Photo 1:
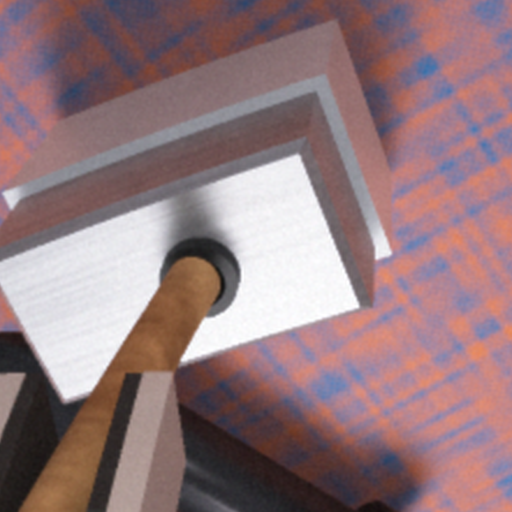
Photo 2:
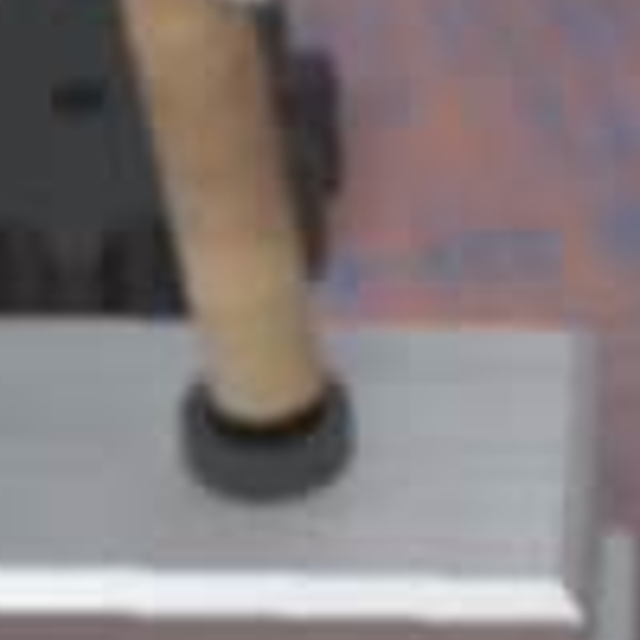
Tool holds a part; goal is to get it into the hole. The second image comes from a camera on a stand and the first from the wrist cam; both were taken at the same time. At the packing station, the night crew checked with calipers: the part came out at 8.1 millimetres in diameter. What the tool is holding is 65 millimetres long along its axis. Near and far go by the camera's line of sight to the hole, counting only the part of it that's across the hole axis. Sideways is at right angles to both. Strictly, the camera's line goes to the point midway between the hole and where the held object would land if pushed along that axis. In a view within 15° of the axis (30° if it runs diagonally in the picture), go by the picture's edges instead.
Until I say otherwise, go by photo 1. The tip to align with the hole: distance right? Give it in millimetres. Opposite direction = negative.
0.5
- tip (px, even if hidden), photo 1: (196, 278)
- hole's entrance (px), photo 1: (198, 283)
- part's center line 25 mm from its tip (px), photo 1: (144, 364)
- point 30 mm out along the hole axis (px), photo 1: (164, 393)
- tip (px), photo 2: (271, 394)
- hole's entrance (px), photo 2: (265, 411)
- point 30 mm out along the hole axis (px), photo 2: (241, 72)
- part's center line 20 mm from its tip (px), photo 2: (221, 164)
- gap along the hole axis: 0.5 mm
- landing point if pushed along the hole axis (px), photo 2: (271, 399)
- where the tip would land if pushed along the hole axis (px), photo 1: (196, 276)

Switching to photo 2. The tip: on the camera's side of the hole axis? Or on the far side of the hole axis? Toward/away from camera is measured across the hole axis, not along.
far side
